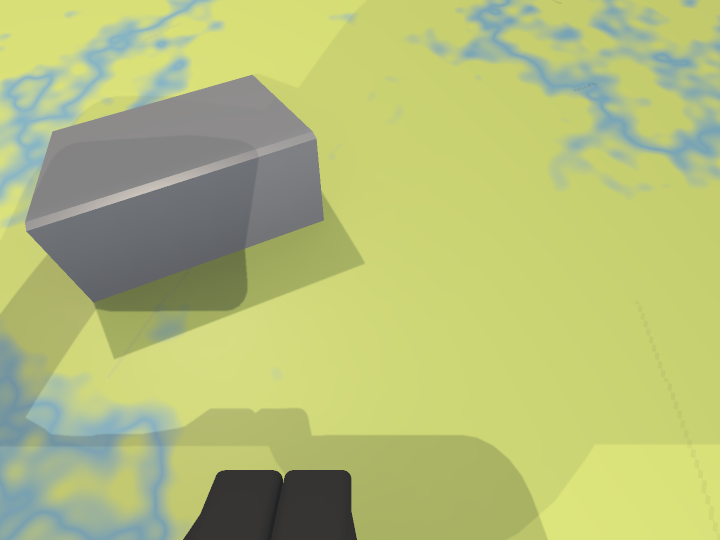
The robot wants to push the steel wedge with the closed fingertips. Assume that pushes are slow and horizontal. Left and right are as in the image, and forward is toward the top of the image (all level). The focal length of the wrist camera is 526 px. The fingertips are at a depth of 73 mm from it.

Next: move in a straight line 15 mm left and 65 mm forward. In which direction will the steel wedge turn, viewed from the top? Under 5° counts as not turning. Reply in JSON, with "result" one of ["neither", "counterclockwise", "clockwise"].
{"result": "counterclockwise"}

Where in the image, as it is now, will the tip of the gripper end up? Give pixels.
(235, 149)

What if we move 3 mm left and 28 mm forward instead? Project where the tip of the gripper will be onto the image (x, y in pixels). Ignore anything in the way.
(279, 314)

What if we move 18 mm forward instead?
(292, 375)

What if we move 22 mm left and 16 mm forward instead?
(151, 382)

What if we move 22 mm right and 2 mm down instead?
(439, 498)
